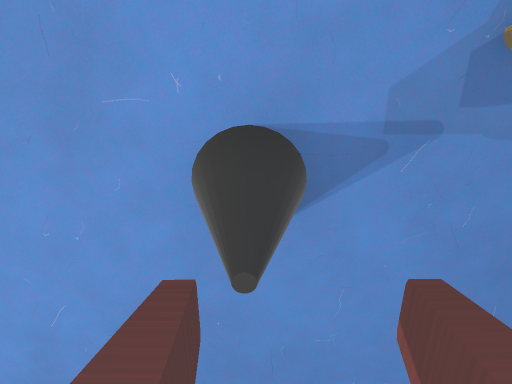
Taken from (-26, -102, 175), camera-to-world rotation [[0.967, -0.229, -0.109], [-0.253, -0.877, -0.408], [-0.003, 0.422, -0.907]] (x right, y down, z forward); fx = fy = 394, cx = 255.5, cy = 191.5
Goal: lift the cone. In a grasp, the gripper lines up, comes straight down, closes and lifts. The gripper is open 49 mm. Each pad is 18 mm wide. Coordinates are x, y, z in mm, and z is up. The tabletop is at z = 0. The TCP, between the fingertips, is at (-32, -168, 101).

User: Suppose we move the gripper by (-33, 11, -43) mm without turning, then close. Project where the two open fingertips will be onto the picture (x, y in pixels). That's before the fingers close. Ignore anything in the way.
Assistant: (113, 214) and (258, 214)

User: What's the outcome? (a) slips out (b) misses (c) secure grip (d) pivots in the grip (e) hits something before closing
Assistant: e

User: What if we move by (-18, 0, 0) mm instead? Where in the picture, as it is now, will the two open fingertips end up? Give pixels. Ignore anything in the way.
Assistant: (128, 322) and (327, 322)

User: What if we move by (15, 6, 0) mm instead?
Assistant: (252, 274) and (464, 274)

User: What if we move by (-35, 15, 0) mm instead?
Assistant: (39, 290) and (246, 289)
